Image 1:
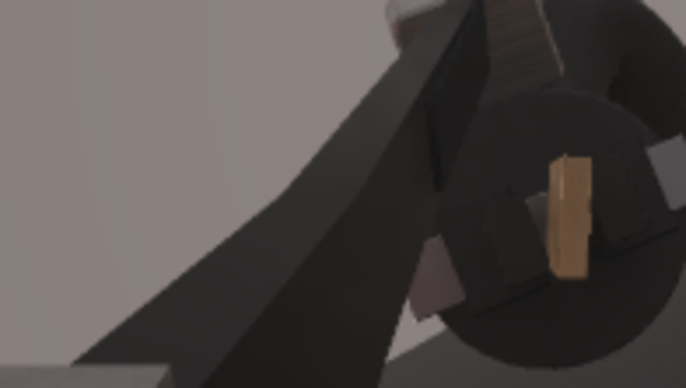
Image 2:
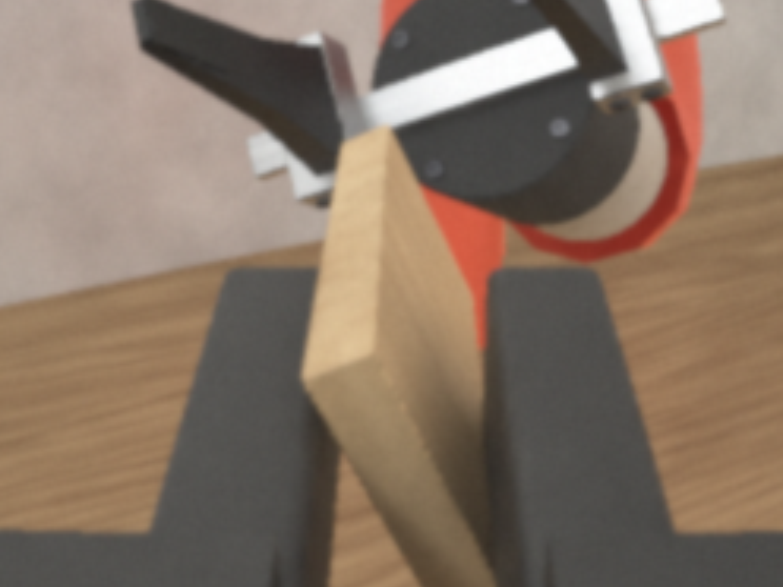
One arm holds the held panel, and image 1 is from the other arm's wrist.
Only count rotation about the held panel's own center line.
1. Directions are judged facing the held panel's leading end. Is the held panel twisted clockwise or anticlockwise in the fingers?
Clockwise

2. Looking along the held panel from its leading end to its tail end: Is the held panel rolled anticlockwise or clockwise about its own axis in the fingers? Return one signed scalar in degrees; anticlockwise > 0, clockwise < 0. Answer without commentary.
-24.8

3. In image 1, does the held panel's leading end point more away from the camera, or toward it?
Toward

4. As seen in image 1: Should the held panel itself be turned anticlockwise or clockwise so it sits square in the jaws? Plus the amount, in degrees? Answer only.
Anticlockwise, 24.8 degrees
